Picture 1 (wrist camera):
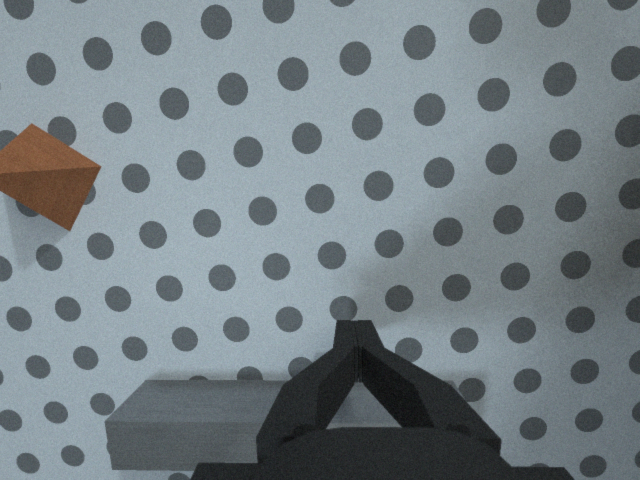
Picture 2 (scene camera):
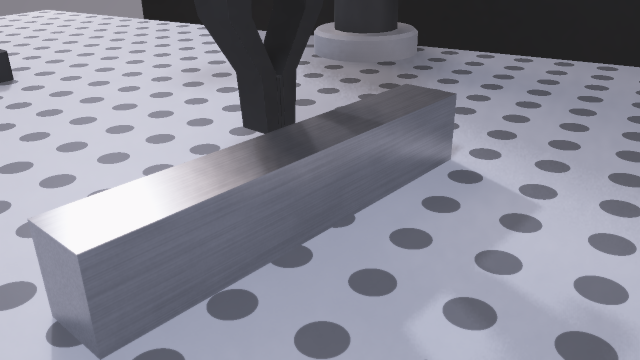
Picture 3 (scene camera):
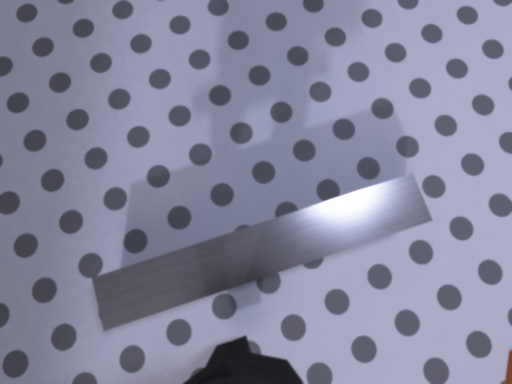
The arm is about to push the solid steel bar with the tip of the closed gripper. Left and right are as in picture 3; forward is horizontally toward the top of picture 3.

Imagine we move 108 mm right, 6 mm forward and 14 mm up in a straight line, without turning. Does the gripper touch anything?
No.
